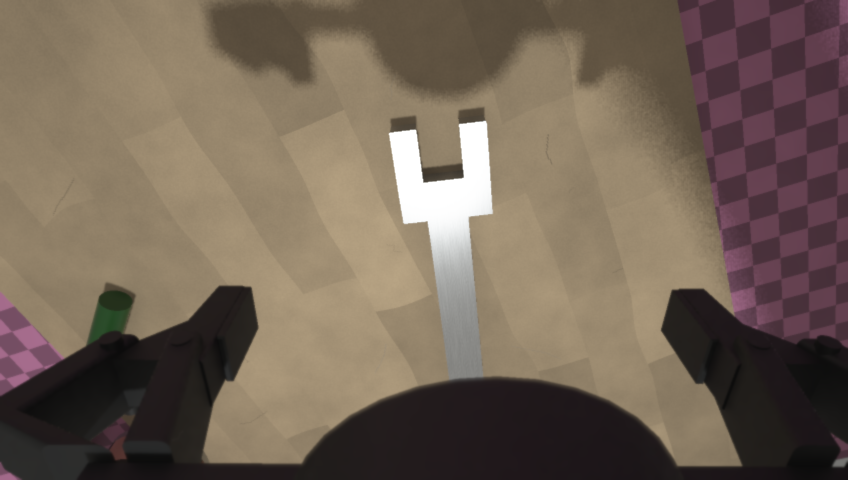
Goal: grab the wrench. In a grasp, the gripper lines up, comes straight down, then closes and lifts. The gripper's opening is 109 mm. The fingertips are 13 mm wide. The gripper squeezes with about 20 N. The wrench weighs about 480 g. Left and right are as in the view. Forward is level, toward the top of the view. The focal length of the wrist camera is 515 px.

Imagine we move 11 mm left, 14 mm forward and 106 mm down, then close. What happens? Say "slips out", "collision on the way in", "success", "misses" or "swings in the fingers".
misses
